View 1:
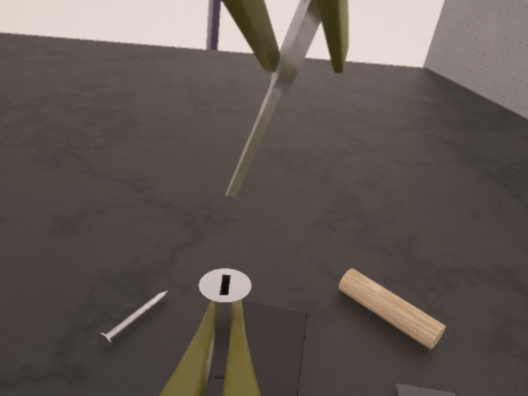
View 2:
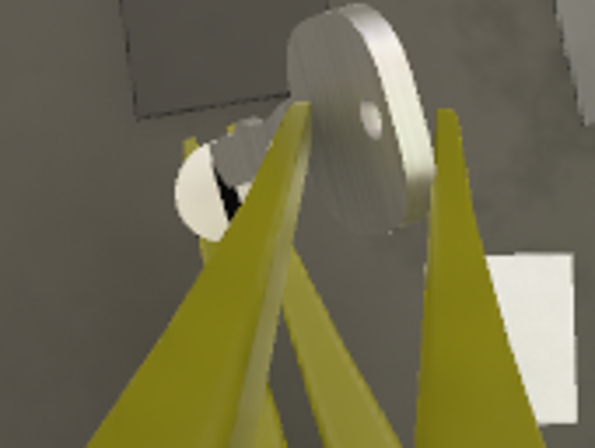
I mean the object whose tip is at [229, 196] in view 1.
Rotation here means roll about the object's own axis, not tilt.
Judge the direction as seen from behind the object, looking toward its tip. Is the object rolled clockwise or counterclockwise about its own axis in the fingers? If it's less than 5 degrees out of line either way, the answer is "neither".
counterclockwise
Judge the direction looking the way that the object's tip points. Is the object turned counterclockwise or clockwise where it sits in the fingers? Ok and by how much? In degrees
counterclockwise, 21 degrees
